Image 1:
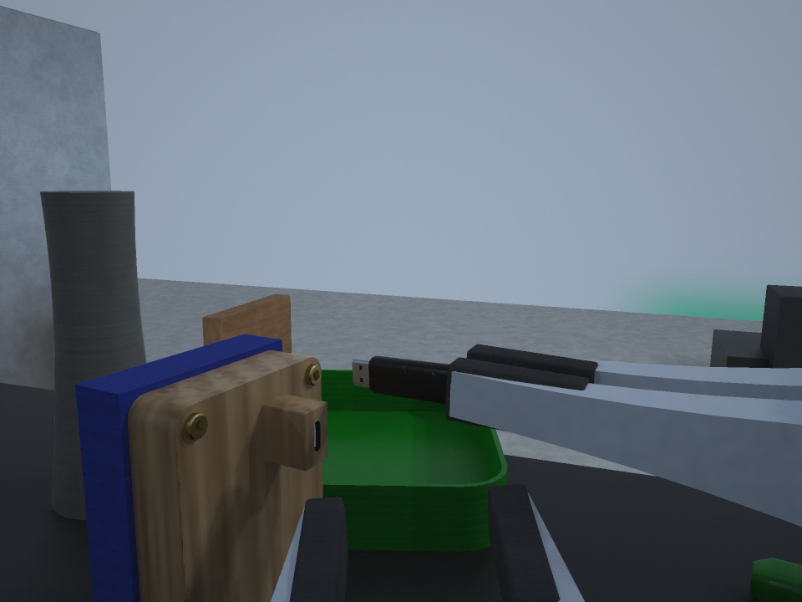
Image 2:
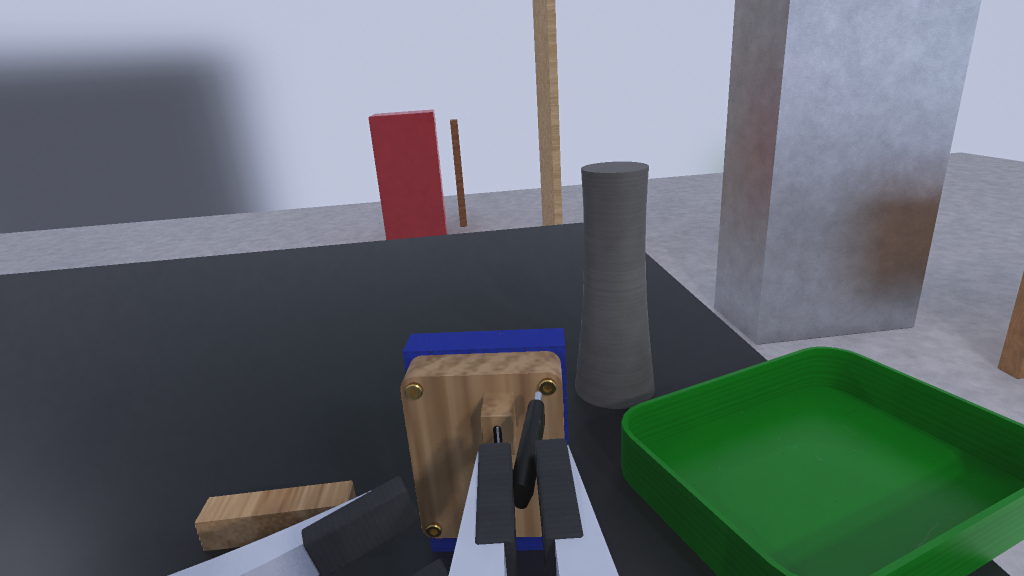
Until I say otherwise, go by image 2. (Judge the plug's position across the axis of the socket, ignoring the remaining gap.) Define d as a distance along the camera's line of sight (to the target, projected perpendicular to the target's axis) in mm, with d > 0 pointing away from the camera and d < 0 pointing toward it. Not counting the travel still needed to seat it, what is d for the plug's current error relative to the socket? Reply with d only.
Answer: -16.7

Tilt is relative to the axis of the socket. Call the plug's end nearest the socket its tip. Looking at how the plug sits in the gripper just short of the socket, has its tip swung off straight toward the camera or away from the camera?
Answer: Its tip has swung 3° away from the camera.

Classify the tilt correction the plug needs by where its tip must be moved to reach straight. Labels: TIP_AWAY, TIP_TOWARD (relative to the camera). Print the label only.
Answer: TIP_TOWARD

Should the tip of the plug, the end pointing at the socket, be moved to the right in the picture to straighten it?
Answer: No

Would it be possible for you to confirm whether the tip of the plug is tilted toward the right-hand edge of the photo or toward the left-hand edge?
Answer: It is tilted toward the right-hand edge.

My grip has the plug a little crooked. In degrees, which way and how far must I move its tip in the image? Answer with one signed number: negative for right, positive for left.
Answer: 6°

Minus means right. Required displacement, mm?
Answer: 13.4 mm

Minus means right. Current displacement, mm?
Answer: -13.4 mm

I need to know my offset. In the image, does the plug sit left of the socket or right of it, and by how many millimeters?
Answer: Right of it, 13.4 mm
